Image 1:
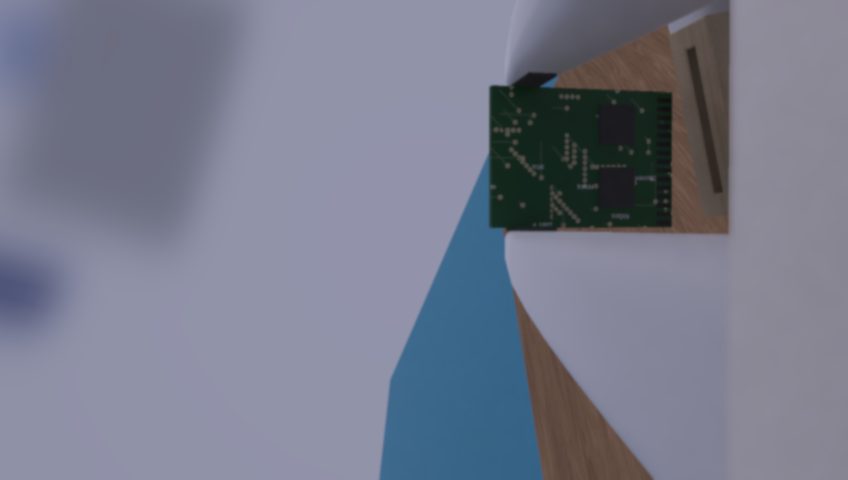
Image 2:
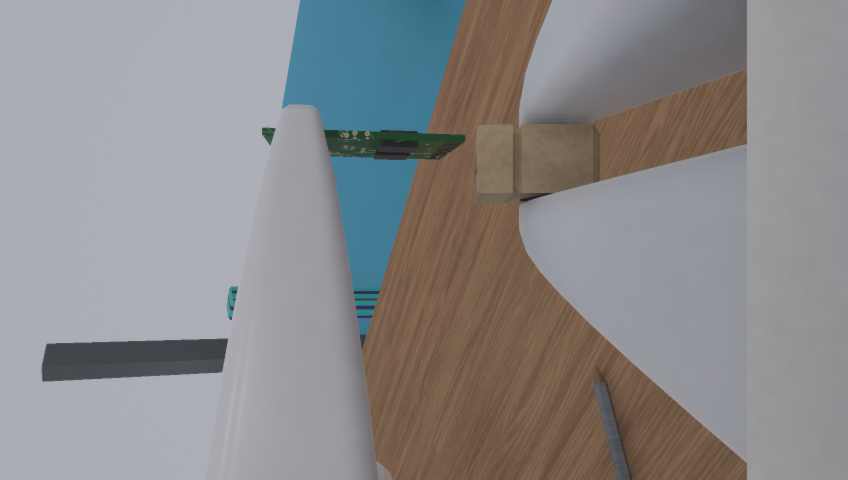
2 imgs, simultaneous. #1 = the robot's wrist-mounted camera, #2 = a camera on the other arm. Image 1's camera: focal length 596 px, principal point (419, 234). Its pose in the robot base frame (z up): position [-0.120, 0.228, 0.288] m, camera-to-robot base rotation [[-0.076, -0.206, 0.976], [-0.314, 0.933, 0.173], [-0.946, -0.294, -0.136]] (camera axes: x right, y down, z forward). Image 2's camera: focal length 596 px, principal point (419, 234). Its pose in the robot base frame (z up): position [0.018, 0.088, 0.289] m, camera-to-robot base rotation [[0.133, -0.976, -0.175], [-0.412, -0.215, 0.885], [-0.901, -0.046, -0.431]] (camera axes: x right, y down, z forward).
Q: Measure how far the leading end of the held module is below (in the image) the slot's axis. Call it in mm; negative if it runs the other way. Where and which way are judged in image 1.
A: 6.9
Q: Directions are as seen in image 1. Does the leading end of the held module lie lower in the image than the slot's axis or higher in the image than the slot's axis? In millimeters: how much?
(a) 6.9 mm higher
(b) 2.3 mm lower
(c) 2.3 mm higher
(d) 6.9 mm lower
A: d
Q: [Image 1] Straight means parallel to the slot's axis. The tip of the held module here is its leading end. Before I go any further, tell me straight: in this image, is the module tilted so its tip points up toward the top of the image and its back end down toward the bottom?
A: No
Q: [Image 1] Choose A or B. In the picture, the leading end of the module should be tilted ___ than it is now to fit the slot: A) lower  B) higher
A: B
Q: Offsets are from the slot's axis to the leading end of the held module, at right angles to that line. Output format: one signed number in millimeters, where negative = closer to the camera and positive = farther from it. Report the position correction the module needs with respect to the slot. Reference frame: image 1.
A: -6.2
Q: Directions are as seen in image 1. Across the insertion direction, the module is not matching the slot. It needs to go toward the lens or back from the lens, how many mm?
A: Toward the lens, 6.2 mm.
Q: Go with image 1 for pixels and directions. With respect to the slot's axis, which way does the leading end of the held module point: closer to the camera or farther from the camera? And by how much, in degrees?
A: Closer, 1 degree
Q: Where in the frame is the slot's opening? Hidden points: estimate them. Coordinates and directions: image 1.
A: (703, 121)
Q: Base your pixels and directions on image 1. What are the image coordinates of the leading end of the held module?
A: (670, 160)
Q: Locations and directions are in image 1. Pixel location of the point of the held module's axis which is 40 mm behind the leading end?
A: (504, 157)
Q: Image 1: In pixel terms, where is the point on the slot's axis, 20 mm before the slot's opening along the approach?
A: (622, 139)
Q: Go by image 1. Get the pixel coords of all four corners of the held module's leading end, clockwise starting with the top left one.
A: (668, 93), (672, 92), (672, 227), (668, 227)
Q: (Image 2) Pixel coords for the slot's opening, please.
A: (475, 170)
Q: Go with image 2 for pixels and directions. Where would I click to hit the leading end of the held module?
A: (451, 148)
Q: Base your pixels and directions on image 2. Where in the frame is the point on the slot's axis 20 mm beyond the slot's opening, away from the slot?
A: (389, 171)
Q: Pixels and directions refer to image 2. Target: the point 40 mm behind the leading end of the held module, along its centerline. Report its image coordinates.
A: (284, 143)
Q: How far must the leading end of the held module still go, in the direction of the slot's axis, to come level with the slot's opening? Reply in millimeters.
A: 5.6 mm
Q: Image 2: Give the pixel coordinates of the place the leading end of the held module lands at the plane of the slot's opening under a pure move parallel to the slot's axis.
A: (474, 148)
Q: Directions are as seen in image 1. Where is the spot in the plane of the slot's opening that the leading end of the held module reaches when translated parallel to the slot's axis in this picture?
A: (691, 155)
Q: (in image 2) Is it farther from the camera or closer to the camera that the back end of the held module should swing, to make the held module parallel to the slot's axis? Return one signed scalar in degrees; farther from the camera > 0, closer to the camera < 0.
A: 12
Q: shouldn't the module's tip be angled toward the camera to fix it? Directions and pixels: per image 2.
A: yes
